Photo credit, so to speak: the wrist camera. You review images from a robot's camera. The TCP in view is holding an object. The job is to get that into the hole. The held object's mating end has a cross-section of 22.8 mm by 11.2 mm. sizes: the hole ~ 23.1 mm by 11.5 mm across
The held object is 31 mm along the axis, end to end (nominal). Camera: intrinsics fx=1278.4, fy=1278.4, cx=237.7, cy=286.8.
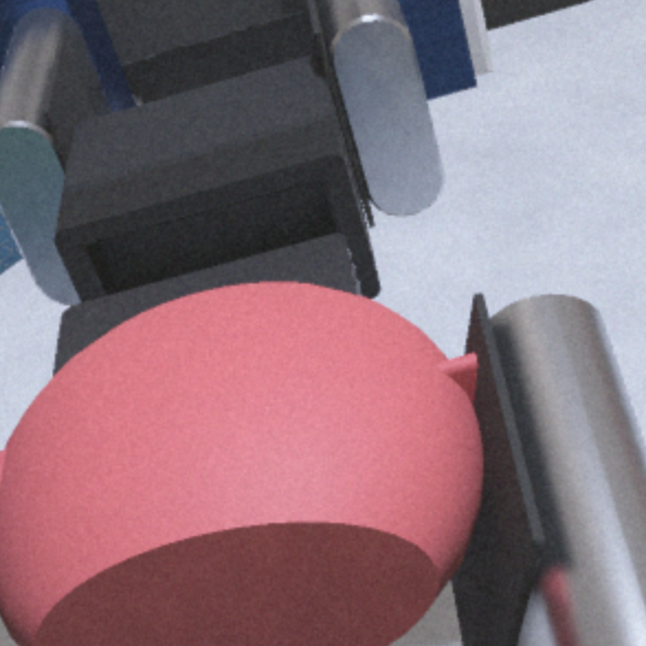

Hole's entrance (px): (220, 265)
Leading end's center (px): (222, 323)
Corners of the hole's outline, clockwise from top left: (84, 248), (322, 182), (352, 282), (125, 342)
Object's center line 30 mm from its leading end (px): (233, 609)
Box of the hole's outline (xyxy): [84, 182, 352, 342]
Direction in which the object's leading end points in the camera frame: [-0.03, -0.55, 0.83]
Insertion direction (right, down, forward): [-0.03, -0.55, 0.83]
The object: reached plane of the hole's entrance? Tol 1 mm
No
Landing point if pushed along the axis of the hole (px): (218, 203)
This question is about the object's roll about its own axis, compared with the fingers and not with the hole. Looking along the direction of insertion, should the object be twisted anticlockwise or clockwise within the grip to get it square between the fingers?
clockwise
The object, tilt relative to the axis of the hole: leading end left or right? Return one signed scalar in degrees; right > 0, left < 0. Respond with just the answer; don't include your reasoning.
0
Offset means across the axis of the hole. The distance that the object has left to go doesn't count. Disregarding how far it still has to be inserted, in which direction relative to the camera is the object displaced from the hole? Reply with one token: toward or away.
toward
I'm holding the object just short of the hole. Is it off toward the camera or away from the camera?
It's off toward the camera.
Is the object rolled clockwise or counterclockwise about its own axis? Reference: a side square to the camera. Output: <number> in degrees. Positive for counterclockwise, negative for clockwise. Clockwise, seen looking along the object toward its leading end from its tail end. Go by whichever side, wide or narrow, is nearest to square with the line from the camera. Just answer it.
15
